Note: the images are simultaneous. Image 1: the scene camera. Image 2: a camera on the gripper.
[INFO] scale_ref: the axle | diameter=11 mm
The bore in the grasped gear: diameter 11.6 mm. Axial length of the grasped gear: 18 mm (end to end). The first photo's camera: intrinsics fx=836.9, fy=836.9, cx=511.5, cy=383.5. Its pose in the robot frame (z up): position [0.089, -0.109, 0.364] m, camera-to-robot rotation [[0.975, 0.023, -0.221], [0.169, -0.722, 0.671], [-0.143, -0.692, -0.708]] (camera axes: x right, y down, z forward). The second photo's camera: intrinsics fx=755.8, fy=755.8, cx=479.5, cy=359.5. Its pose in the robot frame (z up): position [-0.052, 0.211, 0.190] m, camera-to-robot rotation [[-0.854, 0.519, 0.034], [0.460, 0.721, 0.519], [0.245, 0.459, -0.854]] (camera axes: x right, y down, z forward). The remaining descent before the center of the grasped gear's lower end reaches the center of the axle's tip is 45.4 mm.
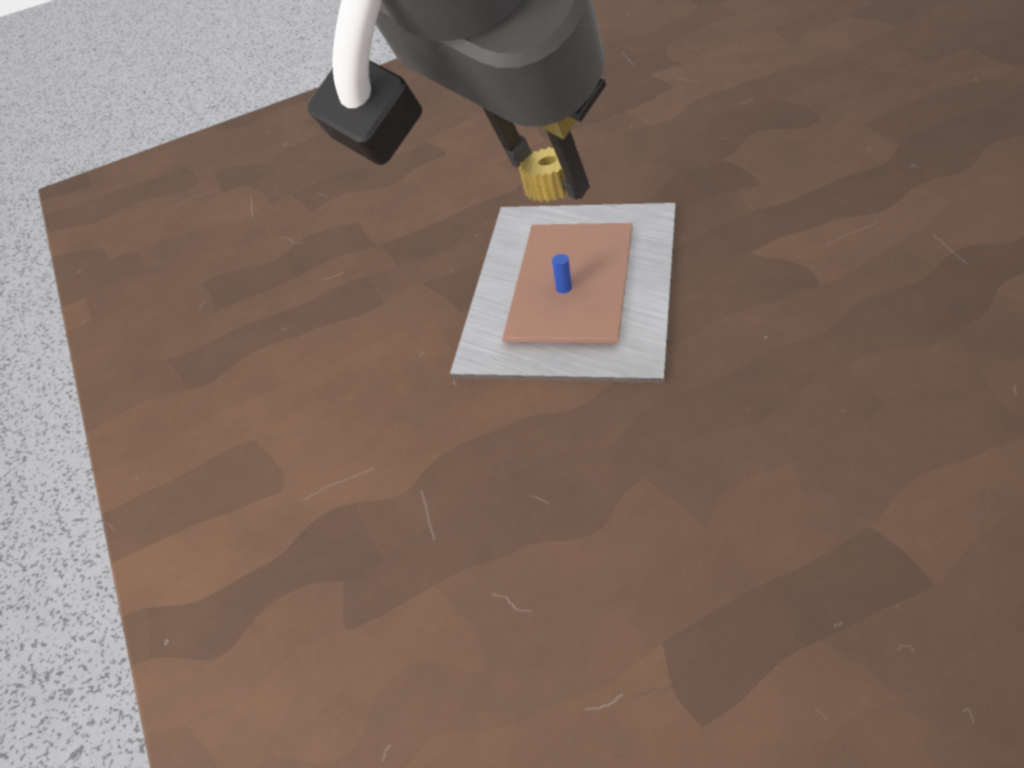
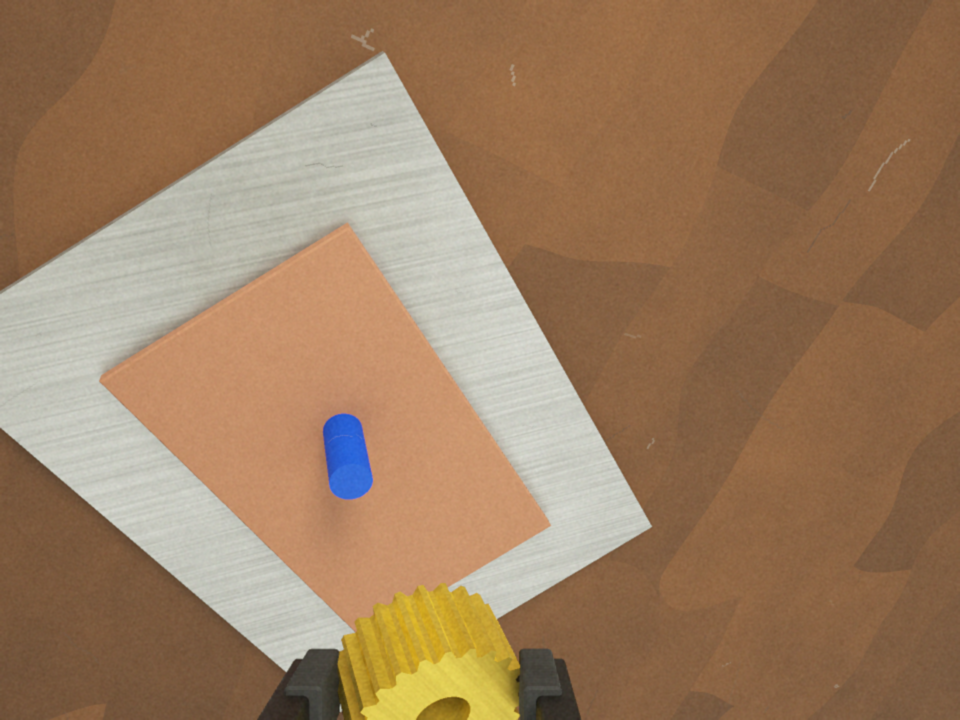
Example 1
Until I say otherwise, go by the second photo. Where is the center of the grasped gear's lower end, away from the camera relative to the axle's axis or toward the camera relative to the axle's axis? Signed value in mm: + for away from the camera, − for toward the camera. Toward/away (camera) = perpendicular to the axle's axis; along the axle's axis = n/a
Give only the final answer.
12.6

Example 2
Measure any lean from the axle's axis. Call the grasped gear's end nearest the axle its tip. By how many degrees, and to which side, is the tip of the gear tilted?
6° to the left

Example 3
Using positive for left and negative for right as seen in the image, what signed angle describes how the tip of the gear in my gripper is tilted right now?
6°

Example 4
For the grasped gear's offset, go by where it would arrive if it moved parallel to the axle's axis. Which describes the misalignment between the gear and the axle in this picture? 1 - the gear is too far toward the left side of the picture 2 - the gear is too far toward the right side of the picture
2

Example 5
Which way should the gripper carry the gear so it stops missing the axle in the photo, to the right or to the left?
It should carry it to the left.
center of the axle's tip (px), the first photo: [560, 259]
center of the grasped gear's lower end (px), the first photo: [553, 186]
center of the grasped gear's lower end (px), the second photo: [416, 648]
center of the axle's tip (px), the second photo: [351, 482]
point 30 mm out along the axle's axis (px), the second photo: [364, 563]
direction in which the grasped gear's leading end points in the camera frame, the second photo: [-0.35, -0.45, 0.82]
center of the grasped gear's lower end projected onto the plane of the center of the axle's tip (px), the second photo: [386, 513]
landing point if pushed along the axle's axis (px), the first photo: [560, 245]

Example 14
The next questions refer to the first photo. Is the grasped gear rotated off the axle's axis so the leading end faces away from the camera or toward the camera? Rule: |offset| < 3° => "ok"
toward

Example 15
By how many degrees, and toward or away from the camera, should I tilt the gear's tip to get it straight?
4 degrees, away from the camera.
